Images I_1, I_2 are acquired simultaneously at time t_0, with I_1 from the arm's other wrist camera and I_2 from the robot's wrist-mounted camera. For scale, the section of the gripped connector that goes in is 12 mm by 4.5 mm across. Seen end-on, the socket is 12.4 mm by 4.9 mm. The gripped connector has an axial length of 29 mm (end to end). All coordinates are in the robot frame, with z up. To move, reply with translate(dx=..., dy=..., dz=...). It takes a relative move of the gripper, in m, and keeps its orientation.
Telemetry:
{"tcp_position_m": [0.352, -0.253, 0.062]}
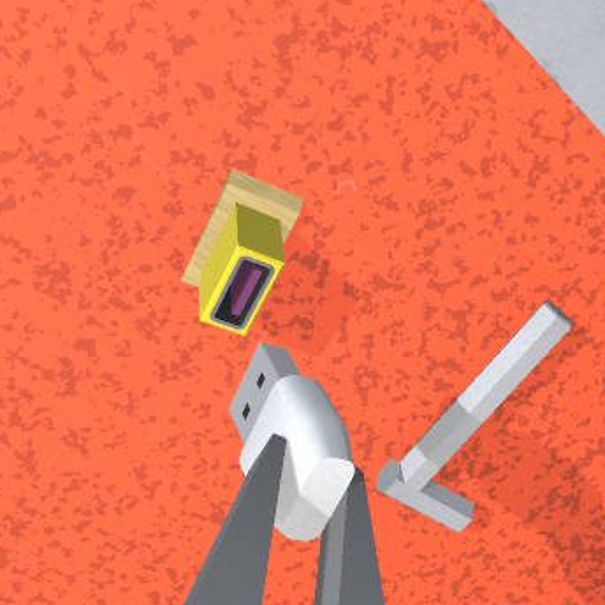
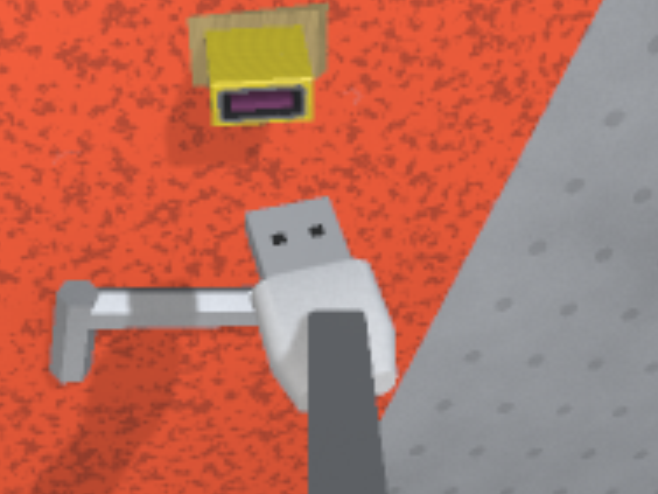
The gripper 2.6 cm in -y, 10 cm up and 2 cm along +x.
translate(dx=0.020, dy=-0.026, dz=0.100)
